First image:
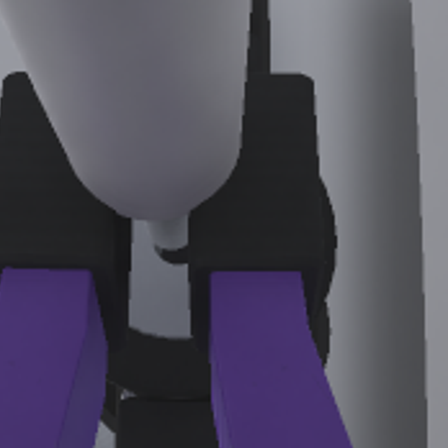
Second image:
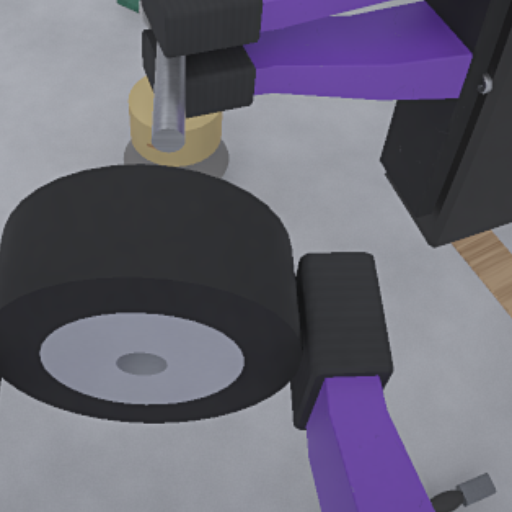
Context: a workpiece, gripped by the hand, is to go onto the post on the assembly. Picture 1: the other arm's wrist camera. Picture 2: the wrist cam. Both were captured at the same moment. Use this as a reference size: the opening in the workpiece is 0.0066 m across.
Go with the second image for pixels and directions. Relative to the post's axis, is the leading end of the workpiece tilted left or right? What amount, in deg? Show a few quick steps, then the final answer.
Leading end at (146, 257)
10 mm back along its center line: (143, 319)
If it were straight, that would be at (143, 319)
The difference has a component of 0.2 px right
At about 7.56 px/mm, that's 0.2 / 7.56 = 0.0 mm
Its rear end leans asin(0.0 / 10) = 0° that way
So: 0 degrees
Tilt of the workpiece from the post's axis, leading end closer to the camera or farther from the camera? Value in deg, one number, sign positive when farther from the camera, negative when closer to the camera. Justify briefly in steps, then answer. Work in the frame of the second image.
Leading end at (146, 257)
10 mm back along its center line: (143, 319)
If it were straight, that would be at (143, 319)
The difference has a component of 0.2 px farther from the camera
At about 3.79 px/mm, that's 0.2 / 3.79 = 0.1 mm
Its rear end leans asin(0.1 / 10) = 1° that way, so its leading end points closer to the camera
So: -1
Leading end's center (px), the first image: (178, 239)
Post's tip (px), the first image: (171, 225)
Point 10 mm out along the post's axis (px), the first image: (174, 241)
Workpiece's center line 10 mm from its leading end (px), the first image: (180, 252)
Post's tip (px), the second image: (168, 140)
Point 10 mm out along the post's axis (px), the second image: (166, 188)
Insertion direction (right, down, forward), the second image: [0.00, -0.71, 0.71]
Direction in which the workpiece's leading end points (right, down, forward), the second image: [0.00, -0.71, 0.70]
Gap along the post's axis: 23.0 mm
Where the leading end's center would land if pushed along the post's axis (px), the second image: (152, 140)
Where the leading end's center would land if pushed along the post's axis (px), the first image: (171, 202)
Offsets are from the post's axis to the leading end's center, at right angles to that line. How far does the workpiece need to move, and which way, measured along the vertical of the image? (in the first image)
2.5 mm toward the bottom
